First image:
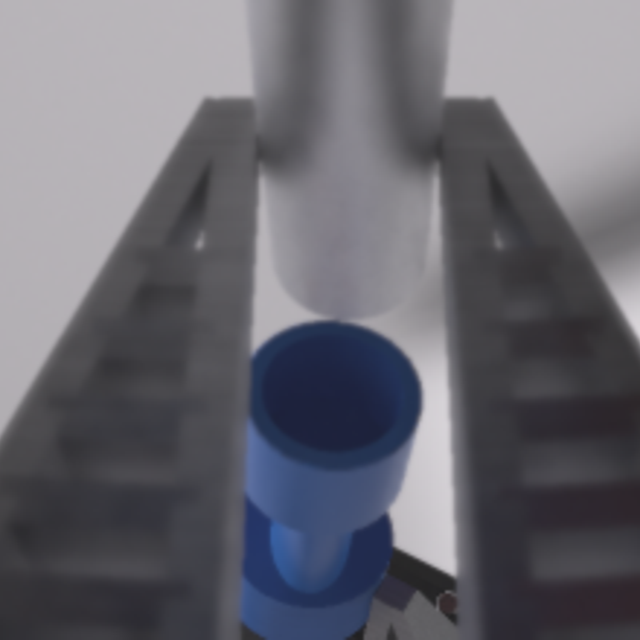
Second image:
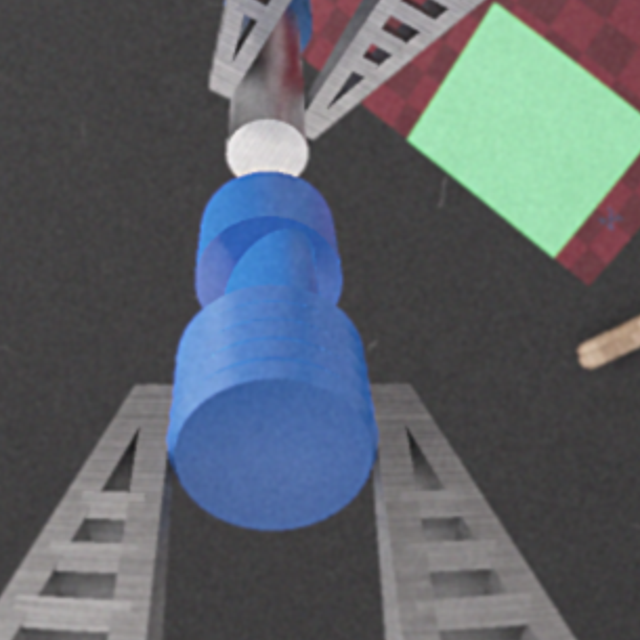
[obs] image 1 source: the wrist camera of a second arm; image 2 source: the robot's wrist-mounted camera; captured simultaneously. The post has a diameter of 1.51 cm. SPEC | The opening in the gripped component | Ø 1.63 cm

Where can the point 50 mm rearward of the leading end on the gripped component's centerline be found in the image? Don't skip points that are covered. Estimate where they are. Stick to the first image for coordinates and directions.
(305, 566)

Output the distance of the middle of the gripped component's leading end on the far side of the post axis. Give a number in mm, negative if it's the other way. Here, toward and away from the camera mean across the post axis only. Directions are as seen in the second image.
-4

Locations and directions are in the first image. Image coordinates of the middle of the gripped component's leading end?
(332, 391)

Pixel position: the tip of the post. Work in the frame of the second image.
(267, 154)

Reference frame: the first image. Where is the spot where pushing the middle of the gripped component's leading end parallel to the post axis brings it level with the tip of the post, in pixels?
(329, 281)

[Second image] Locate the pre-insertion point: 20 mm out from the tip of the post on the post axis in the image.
(267, 217)

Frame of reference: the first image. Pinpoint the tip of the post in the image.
(349, 250)

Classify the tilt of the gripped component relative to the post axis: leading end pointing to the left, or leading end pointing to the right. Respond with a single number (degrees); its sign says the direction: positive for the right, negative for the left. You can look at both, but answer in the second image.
-1

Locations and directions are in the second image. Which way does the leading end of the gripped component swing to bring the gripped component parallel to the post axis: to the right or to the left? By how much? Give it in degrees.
right, 1°

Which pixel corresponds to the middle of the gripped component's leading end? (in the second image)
(267, 231)

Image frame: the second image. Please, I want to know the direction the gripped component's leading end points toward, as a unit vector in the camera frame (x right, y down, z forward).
[-0.02, -0.40, 0.91]

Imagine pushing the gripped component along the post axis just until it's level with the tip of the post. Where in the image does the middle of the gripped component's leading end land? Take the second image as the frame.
(267, 136)

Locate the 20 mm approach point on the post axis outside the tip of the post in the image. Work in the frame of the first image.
(349, 334)

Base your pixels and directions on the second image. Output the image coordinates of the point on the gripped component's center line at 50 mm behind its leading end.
(272, 422)

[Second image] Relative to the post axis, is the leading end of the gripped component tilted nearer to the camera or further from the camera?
further

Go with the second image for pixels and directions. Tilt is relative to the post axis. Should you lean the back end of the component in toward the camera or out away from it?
away

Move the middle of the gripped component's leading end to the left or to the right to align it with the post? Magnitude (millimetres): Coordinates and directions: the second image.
0 mm

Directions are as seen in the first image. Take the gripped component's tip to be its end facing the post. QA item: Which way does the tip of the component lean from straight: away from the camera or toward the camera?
The tip leans 10° away from the camera.

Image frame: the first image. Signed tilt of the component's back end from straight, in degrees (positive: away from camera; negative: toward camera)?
-10°
